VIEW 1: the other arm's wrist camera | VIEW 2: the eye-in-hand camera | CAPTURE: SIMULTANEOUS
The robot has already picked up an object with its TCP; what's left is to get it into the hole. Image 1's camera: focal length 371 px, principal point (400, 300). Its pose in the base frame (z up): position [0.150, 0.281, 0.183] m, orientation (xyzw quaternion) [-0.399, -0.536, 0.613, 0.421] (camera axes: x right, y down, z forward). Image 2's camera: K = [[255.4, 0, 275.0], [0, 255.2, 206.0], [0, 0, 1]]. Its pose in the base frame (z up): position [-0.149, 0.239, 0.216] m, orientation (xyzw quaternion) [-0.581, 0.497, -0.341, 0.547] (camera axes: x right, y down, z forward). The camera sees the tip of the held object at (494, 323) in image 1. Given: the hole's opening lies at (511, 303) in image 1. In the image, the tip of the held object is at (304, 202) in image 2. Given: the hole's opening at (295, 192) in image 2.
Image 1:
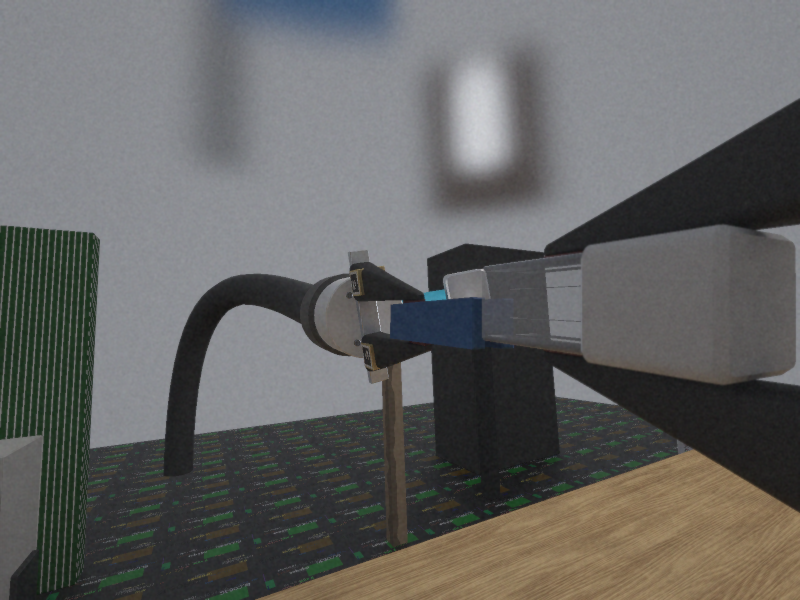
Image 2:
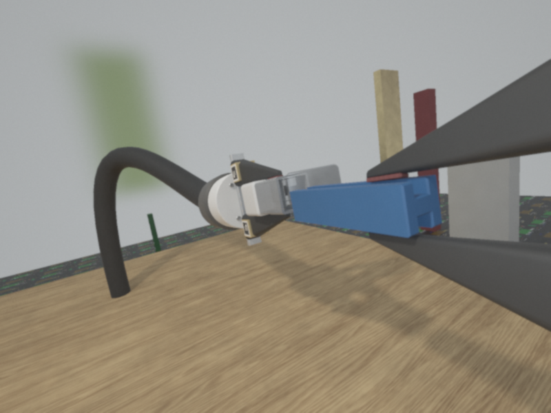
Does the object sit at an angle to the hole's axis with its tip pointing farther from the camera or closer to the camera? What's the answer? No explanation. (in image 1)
Closer
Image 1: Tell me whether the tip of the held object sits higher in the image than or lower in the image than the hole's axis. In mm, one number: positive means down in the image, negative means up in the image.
7.3
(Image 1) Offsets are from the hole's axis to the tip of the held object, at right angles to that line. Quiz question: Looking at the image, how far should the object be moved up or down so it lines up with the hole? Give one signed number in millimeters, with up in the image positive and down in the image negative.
+7.3 mm
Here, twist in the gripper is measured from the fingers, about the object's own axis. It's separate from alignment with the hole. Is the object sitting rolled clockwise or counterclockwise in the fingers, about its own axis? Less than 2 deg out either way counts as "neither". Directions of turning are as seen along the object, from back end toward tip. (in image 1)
Counterclockwise
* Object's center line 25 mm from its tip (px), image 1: (457, 322)
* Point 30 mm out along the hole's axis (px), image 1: (461, 303)
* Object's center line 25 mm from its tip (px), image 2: (328, 203)
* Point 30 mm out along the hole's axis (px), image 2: (322, 189)
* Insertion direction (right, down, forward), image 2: [-0.44, 0.02, 0.90]
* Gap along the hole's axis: 8.8 mm
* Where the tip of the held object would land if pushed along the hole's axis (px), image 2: (297, 203)
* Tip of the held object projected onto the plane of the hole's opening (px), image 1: (511, 324)
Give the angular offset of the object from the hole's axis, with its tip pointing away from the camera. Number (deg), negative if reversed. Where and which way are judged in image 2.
2
